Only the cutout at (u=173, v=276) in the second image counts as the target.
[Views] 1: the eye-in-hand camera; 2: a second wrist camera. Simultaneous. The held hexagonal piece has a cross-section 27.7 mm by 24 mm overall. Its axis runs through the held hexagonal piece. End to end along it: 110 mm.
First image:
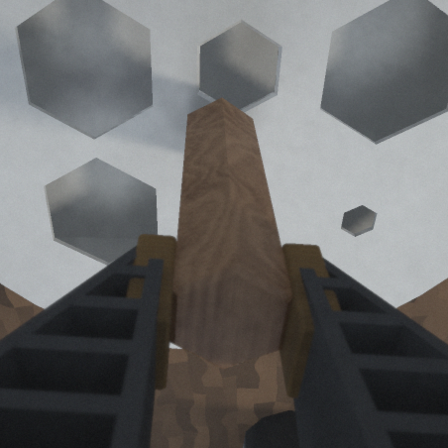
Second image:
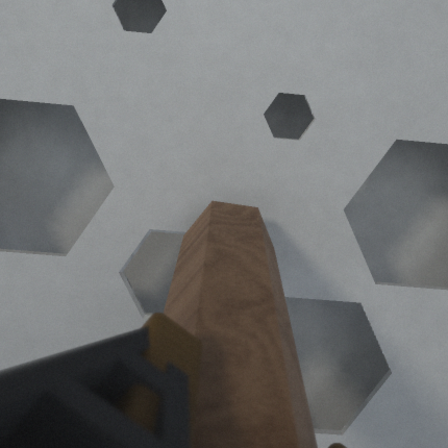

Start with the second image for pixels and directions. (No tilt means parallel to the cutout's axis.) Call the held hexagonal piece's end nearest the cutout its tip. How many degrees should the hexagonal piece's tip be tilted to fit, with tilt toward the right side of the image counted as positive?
-2°
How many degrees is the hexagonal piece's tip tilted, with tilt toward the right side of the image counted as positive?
2°
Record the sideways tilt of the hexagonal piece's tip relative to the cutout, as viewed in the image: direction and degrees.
Right, 2°
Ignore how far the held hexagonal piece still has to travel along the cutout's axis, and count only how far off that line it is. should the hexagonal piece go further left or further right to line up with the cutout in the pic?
further left
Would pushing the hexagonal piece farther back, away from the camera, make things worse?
No
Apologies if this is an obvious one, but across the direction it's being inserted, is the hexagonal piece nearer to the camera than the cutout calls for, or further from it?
nearer
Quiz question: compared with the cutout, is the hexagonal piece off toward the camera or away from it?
Toward it
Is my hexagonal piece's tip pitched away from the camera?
No.
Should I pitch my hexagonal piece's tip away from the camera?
Yes.
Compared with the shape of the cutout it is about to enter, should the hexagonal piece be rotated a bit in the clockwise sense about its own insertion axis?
No
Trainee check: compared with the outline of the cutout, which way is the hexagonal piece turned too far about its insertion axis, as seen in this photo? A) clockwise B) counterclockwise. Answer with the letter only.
A
